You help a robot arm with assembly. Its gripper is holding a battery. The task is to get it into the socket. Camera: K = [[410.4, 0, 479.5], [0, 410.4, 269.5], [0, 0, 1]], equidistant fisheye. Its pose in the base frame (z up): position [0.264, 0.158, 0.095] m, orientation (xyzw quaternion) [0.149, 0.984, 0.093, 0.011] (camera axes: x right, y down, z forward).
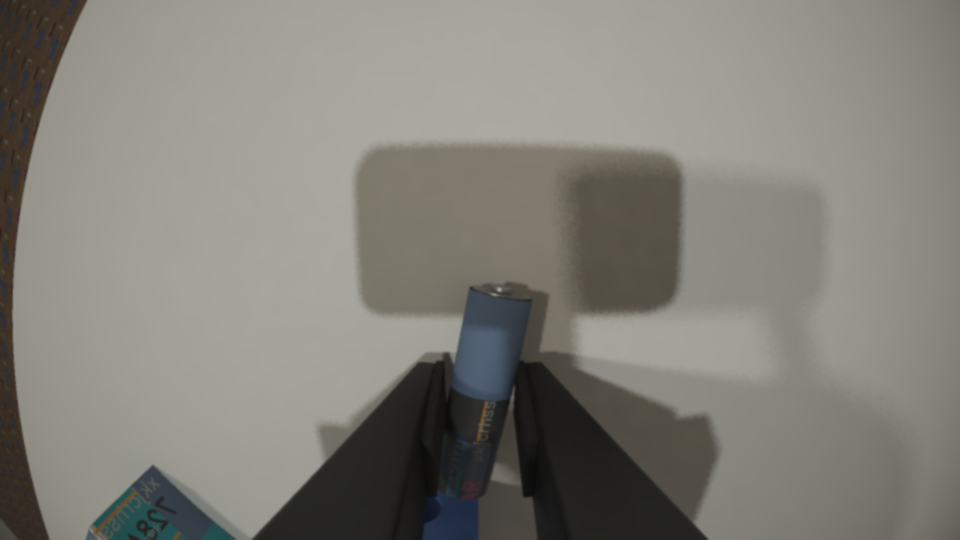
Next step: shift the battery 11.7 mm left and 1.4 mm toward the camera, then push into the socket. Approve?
No. Swing the battery's rear end 6° left and 6° toward the camera, pivoting on its tip. Then make that move, and push it straight in.

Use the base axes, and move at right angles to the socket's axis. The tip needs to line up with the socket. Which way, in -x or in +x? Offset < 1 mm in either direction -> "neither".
+x

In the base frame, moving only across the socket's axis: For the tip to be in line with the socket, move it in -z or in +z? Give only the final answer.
+z

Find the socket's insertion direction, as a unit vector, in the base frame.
[0.39, 0.92, 0.00]

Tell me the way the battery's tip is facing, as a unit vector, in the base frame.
[0.47, 0.87, 0.11]

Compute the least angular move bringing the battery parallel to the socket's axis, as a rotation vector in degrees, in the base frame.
[-6, 2, 6]
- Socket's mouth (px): x=412, y=504
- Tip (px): x=460, y=484
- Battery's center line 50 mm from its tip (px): x=501, y=292
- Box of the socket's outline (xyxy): [383, 486, 441, 524]
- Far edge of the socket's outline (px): x=415, y=486
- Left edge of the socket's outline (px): x=384, y=501
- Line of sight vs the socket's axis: 46°
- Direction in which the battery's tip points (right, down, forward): [-0.19, 0.98, 0.07]
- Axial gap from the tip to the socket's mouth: 7.4 mm
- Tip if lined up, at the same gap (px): x=413, y=484
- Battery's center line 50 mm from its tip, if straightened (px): x=479, y=293
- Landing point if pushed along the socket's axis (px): x=458, y=504
